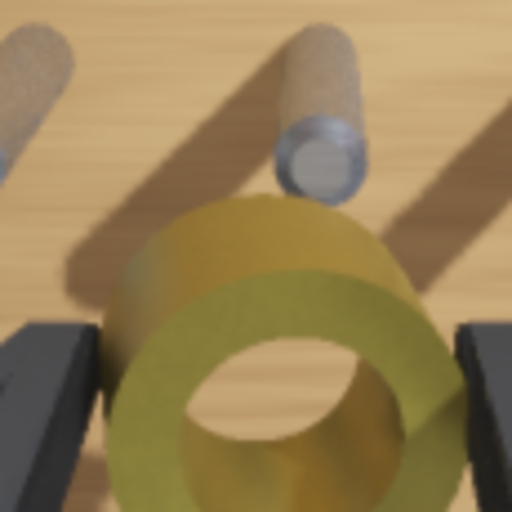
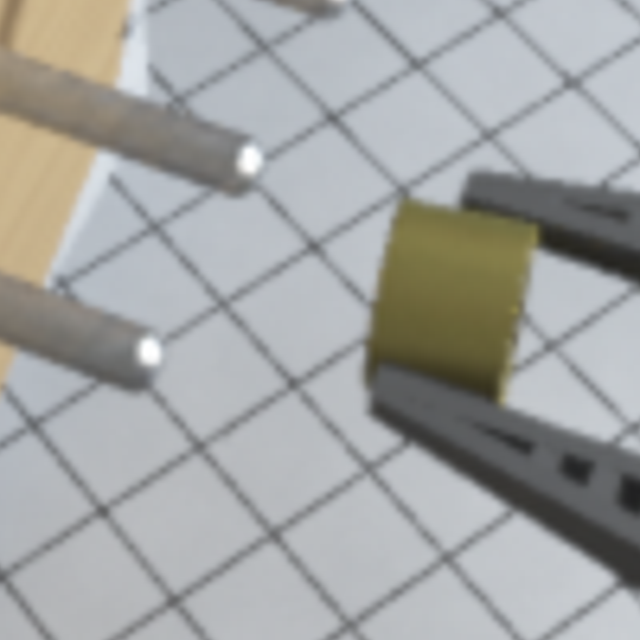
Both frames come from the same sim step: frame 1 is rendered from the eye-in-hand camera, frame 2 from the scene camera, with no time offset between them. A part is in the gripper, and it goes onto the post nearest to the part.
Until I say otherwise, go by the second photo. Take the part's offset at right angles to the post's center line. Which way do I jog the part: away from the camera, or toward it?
toward
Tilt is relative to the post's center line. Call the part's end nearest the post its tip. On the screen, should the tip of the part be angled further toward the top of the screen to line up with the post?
Yes
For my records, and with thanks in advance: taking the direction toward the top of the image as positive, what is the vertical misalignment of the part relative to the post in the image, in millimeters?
-9 mm
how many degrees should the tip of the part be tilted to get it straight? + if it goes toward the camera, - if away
-5°
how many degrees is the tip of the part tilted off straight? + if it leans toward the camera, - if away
+5°
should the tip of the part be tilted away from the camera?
yes
